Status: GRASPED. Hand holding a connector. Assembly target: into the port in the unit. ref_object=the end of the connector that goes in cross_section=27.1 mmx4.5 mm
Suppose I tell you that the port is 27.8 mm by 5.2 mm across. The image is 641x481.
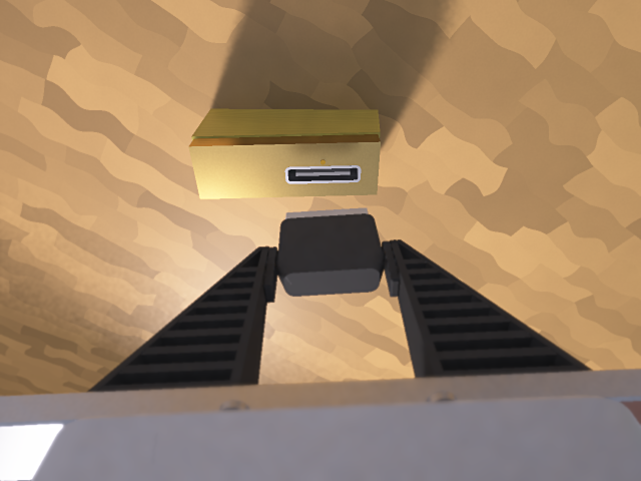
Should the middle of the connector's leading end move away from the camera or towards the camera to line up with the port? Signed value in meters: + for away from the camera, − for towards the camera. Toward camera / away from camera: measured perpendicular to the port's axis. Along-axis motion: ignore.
-0.001
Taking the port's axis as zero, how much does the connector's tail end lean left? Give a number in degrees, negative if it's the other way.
-1.0
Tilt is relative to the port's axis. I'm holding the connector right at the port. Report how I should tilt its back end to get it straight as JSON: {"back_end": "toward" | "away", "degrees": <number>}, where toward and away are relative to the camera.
{"back_end": "toward", "degrees": 2.3}
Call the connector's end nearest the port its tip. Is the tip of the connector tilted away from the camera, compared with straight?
No
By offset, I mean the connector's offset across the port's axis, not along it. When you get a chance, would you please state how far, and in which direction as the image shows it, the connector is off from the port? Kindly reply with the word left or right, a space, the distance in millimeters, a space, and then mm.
right 1 mm
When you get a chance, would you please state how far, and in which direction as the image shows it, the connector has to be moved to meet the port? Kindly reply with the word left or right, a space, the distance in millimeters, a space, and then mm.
left 1 mm
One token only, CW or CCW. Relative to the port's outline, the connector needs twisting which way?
CW
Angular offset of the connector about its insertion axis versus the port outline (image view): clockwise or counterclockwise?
counterclockwise
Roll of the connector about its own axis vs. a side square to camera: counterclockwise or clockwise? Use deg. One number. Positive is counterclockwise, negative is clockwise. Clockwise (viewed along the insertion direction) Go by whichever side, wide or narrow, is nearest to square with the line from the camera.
-1.2
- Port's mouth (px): (323, 174)
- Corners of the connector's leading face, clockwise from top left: (285, 212), (367, 207), (366, 218), (287, 223)
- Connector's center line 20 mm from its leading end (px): (329, 252)
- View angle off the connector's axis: 33.7°
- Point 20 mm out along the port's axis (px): (324, 199)
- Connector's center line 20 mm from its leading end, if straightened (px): (328, 250)
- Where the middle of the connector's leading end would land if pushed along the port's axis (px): (324, 176)
